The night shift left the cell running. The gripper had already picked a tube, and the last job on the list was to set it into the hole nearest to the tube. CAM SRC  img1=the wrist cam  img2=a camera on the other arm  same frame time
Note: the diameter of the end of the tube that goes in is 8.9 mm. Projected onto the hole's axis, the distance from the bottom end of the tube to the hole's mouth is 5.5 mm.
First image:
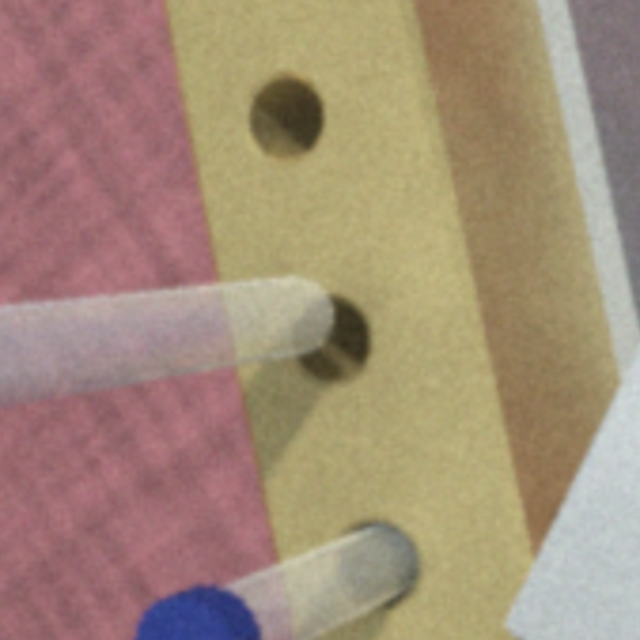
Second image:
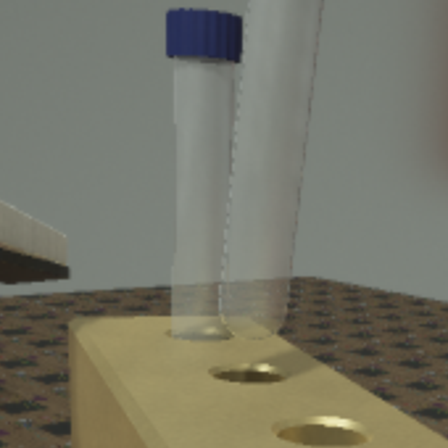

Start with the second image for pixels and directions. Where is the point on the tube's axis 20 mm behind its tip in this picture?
(266, 184)
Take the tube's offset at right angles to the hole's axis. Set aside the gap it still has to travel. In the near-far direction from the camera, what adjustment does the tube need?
Move it farther from the camera.
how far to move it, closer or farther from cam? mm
farther, 3.7 mm
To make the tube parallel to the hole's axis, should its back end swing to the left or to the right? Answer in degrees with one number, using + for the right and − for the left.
-4
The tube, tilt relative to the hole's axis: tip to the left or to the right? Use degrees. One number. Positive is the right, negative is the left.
-4
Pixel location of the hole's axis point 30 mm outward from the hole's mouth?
(257, 145)
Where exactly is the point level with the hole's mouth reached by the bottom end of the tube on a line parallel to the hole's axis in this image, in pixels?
(248, 379)
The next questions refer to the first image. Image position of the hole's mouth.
(328, 341)
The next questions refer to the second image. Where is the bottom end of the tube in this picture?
(249, 339)
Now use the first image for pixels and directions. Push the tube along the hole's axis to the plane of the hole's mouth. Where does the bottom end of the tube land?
(332, 310)
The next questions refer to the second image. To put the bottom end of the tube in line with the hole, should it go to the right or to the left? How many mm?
0.2 mm right
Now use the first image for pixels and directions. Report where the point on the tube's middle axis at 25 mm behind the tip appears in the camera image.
(197, 329)
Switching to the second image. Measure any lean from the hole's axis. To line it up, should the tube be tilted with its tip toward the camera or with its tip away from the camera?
Tilt it 2° with its tip away from the camera.
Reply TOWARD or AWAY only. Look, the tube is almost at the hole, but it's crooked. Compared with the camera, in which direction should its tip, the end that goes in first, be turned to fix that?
AWAY
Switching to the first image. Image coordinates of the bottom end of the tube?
(313, 313)
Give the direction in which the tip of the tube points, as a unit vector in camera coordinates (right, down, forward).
[0.40, 0.00, 0.92]
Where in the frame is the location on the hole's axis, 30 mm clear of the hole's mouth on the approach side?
(211, 358)
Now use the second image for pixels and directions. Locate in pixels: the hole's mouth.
(249, 373)
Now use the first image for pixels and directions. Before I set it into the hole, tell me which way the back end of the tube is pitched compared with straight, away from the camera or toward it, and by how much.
Away from the camera by 5°
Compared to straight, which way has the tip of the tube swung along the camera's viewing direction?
Toward the camera
